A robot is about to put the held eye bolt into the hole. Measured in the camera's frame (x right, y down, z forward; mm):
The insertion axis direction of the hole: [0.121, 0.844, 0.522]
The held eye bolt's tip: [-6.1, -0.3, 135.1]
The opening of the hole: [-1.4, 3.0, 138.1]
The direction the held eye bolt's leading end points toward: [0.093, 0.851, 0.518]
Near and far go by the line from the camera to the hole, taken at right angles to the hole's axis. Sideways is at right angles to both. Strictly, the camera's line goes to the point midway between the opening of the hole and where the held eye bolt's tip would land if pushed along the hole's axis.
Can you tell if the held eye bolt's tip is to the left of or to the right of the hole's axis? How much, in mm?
Left, 4.2 mm
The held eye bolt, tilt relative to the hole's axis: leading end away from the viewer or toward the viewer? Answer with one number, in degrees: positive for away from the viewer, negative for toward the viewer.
0
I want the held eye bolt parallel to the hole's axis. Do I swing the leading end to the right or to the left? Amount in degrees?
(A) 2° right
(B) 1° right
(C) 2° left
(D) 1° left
A
